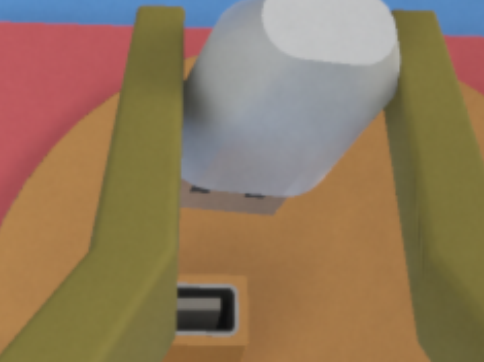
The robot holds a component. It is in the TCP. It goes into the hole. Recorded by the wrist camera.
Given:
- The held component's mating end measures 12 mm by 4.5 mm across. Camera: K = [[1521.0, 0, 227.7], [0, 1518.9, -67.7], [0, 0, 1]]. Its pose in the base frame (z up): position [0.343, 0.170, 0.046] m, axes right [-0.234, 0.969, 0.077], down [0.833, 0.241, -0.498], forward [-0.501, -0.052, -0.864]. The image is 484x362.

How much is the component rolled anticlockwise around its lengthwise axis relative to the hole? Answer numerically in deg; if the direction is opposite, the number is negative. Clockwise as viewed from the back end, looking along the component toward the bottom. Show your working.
Across its bottom, its midline runs from [154, 183] to [274, 194]
Matched to the hole, that would run from [154, 184] to [274, 194]
So it's rolled about 1° clockwise
=> -1
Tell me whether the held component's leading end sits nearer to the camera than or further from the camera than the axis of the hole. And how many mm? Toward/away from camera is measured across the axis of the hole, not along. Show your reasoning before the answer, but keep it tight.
Bottom at [214, 189], hole at [180, 309]
Gap along the axis ≈ 37.7 mm
Pushed straight in, it lands at [192, 300]
Its miss has a component of 10.9 px further from the camera
Scale that way ≈ 8.3 px/mm
Offset = 10.9 / 8.3 = 1.3 mm
=> Further, 1.3 mm
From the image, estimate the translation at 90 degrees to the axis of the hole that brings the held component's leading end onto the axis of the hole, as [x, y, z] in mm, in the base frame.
[1.4, -1.1, 0.0]
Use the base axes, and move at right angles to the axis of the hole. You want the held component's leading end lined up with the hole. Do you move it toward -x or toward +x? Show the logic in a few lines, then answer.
Move to the right ≈ -1.2 mm, along [-0.07, 1.00, 0.00]
Move further from the camera ≈ -1.3 mm, along [-1.00, -0.07, 0.00]
x: -1.2 × -0.07 + -1.3 × -1.0 = 1.4 mm
=> +x
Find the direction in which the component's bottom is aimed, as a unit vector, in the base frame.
[0.03, -0.16, -0.99]
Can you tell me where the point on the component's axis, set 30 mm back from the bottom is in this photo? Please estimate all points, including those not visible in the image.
[300, 65]
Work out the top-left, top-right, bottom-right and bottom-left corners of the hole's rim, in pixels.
[127, 286], [234, 288], [234, 332], [126, 330]
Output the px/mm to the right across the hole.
8.4
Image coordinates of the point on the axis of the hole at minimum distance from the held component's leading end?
[200, 199]
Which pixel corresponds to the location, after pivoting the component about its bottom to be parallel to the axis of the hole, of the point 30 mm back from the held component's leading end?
[240, 58]
